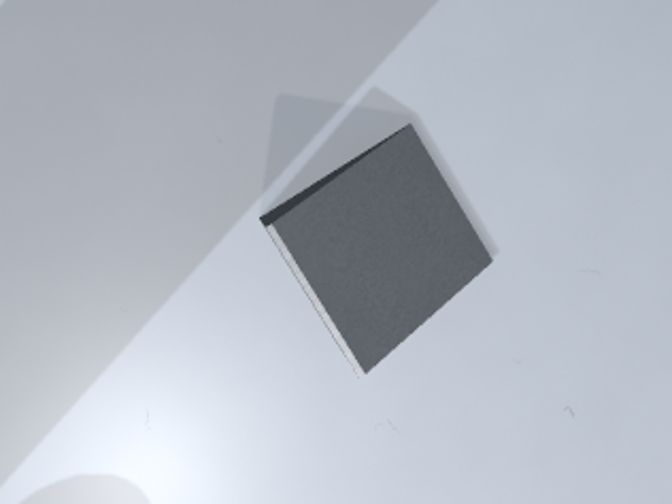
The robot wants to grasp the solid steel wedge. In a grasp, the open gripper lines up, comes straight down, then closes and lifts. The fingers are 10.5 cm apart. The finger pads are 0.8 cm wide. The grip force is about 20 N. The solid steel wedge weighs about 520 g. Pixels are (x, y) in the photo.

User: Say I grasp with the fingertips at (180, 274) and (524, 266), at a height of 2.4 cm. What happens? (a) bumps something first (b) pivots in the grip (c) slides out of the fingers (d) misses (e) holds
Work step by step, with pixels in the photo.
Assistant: Way in: clear.
The fingers overlap it by 1.6 cm from their tips.
They meet a corner or a slope.
That's too steep for friction to hold.
Answer: c
